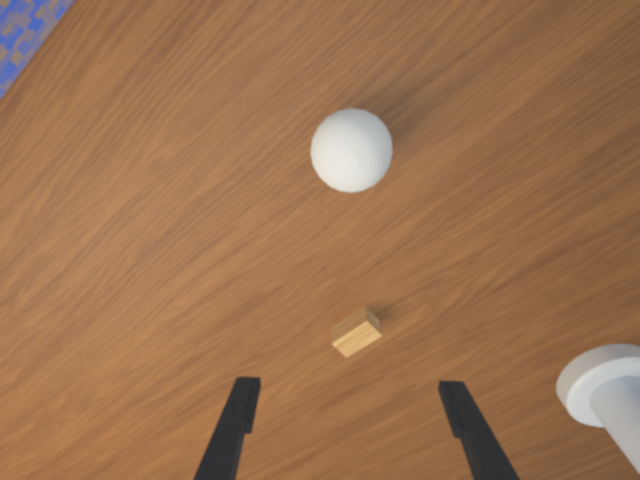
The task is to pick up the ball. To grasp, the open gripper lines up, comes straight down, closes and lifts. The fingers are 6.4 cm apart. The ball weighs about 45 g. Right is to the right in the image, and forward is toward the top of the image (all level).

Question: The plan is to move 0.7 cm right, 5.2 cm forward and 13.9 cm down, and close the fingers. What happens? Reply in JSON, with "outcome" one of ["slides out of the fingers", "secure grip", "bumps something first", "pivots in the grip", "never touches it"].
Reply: {"outcome": "secure grip"}

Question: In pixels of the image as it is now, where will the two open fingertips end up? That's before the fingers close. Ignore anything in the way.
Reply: (301, 151) and (401, 153)

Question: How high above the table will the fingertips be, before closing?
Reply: 2.9 cm
